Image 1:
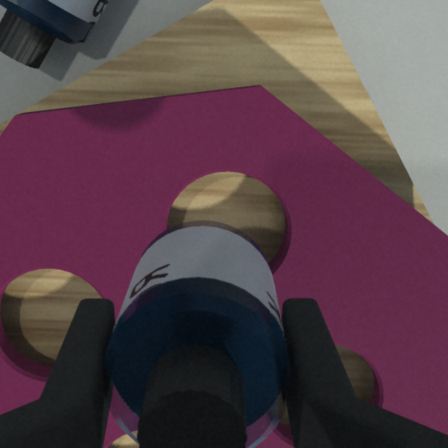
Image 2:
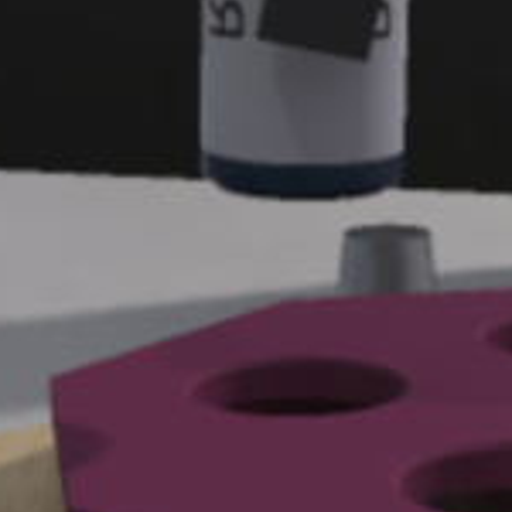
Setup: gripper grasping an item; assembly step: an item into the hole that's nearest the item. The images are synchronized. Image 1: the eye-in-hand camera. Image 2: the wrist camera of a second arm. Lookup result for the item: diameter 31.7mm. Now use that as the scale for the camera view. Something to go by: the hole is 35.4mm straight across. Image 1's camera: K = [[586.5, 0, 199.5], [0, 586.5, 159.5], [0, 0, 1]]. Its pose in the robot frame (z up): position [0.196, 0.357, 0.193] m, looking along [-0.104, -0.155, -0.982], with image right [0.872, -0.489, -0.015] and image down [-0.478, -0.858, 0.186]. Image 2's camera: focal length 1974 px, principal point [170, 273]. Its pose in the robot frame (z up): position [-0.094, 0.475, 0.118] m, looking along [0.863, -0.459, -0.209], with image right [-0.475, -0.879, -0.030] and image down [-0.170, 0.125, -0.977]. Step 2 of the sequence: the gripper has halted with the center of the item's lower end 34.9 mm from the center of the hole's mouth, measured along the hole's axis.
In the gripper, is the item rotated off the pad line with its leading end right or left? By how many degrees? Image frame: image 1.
Right, 2 deg
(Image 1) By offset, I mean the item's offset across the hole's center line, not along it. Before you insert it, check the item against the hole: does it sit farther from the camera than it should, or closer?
Farther
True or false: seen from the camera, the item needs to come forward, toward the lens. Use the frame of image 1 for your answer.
True
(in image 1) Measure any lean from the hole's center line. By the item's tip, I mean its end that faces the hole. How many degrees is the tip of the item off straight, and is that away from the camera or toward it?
2°, toward the camera
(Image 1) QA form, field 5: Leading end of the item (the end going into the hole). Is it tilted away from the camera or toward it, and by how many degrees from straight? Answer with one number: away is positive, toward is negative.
-2°
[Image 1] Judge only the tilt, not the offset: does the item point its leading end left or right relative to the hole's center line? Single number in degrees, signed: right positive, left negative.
1
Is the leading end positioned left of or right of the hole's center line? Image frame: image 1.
Left
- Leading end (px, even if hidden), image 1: [203, 282]
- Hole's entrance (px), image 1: [226, 232]
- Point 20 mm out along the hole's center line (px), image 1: [229, 256]
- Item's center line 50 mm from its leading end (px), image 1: [192, 425]
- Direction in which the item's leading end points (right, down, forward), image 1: [0.04, -0.22, 0.98]
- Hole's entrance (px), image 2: [296, 385]
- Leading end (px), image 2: [301, 184]
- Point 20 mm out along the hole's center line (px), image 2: [294, 267]
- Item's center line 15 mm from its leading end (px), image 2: [303, 90]
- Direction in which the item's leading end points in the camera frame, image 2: [0.00, 0.97, 0.23]
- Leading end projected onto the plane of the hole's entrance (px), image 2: [304, 395]
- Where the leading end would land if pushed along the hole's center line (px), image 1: [204, 235]
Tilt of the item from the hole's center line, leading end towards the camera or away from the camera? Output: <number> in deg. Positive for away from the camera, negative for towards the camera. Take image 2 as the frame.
1
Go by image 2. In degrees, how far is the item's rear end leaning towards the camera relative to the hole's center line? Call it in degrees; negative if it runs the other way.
1
